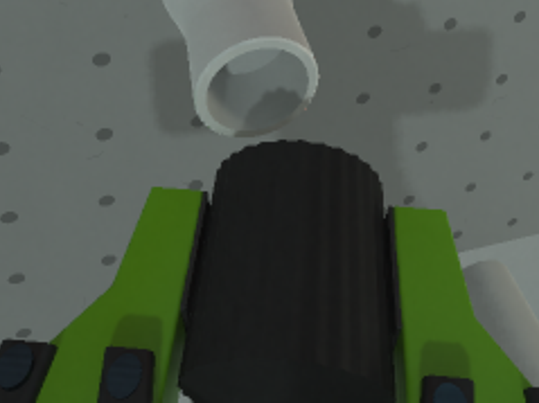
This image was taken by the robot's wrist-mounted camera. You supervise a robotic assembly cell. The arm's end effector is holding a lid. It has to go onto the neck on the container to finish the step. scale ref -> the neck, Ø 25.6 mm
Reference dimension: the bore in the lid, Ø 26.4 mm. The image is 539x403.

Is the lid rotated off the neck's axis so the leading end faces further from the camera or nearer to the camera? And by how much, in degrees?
8 degrees nearer
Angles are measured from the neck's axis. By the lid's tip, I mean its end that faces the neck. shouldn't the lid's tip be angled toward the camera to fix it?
no
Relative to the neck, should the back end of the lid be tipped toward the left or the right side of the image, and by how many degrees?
Toward the right side, 20 degrees
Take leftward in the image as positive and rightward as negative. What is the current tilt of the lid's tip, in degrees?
-20°
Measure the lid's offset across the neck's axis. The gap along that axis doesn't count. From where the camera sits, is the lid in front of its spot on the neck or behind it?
behind
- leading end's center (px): (298, 186)
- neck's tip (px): (258, 90)
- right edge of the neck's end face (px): (316, 70)
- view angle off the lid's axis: 64 degrees
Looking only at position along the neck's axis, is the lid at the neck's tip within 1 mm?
no
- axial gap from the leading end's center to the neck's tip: 11.9 mm
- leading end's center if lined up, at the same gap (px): (271, 139)
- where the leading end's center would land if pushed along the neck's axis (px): (283, 136)
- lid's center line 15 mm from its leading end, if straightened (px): (322, 266)
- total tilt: 22 degrees
